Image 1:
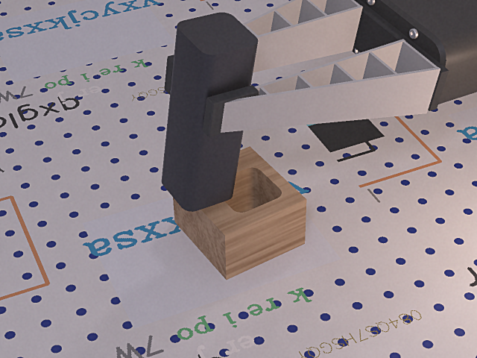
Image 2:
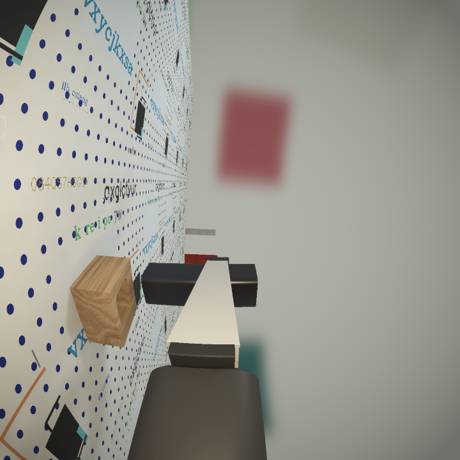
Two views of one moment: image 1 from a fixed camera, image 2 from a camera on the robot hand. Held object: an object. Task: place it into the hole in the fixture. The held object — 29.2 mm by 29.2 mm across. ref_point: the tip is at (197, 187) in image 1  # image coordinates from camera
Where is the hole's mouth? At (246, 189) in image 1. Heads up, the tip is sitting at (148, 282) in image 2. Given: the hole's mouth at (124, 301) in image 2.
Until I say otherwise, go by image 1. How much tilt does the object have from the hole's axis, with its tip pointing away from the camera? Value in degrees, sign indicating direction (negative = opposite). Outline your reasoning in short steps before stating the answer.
Tip at (197, 187)
50 mm back along its center line: (207, 107)
If it were straight, that would be at (192, 106)
The difference has a component of 1.2 px nearer to the camera
At about 1.23 px/mm, that's 1.2 / 1.23 = 1.0 mm
Its back end leans asin(1.0 / 50) = 1° that way, so its tip points further from the camera
=> 1
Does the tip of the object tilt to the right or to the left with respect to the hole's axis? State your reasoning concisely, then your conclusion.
Tip at (197, 187)
50 mm back along its center line: (207, 107)
If it were straight, that would be at (192, 106)
The difference has a component of 14.8 px to the right
At about 2.13 px/mm, that's 14.8 / 2.13 = 6.9 mm
Its back end leans asin(6.9 / 50) = 8° that way, so its tip points to the left
=> Left
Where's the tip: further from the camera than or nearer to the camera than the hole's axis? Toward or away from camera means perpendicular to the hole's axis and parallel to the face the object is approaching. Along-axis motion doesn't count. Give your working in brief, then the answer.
Image 1: tip at (197, 187), hole at (246, 189)
Image 2: tip at (148, 282), hole at (124, 301)
Let g be the gap along the axis, d the offset away from image 1's camera, and s the offset to the right in image 1
s ≈ -25.4 mm
In image 1 it looks 1.1 mm out along the axis: 0.77 g + 0.64 d + 0.02 s = 1.1
In image 2 it looks -18.3 mm across the axis (down is positive): 0.99 d + 0.16 s = -18.3
Solving: g = 14.0 mm, d = -14.4 mm
=> Nearer
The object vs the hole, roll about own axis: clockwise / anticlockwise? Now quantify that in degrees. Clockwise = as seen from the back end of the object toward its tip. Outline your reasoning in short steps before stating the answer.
Across its tip, its midline runs from (171, 196) to (221, 179)
Matched to the hole, that would run from (171, 195) to (221, 180)
So it's rolled about 1° anticlockwise
=> Anticlockwise, 1 deg
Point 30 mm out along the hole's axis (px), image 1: (246, 143)
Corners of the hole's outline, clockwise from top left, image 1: (208, 184), (254, 165), (285, 194), (238, 215)
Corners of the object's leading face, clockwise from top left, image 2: (150, 260), (155, 287), (146, 306), (140, 277)
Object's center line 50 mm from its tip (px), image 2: (205, 285)
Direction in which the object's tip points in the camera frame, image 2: [-1.00, 0.00, 0.00]
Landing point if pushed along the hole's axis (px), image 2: (133, 281)
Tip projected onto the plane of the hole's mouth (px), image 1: (198, 209)
